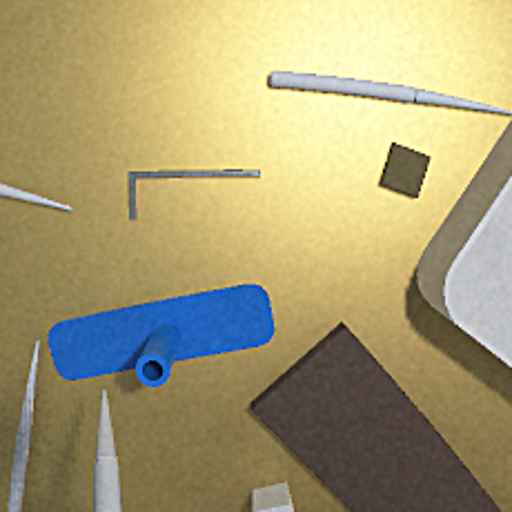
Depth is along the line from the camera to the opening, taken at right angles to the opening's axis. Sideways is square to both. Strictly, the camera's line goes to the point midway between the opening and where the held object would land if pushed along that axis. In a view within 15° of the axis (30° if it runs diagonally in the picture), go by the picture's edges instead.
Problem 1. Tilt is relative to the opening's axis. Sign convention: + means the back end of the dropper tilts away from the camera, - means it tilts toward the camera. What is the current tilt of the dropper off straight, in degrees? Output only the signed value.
+2.0
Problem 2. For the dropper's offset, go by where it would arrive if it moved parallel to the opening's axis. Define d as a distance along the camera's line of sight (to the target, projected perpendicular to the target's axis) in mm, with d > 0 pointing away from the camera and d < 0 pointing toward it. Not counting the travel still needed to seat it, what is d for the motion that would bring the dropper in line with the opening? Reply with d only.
-9.3
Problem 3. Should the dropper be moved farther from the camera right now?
No
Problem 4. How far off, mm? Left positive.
12.6 mm
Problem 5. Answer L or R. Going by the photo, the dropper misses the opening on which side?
L
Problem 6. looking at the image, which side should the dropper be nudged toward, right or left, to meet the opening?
right
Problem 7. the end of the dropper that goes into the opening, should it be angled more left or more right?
right
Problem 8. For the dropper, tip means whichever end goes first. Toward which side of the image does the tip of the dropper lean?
Left
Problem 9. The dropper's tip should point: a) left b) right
b
